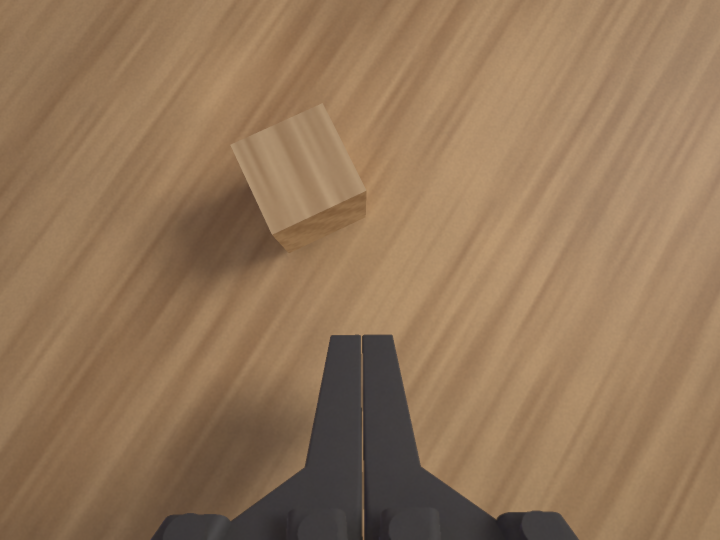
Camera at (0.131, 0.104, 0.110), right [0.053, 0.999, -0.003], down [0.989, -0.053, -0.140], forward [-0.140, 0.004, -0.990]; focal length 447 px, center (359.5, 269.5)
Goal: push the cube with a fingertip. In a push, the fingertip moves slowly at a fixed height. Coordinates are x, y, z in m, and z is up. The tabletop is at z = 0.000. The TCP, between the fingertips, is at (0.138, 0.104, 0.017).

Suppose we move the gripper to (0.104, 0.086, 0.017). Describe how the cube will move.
It slides, and turns clockwise by about 30° (seen from above).

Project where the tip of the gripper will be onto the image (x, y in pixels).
(272, 211)

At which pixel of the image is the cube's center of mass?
(304, 184)

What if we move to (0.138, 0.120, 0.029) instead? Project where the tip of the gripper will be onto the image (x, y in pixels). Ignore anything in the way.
(451, 370)
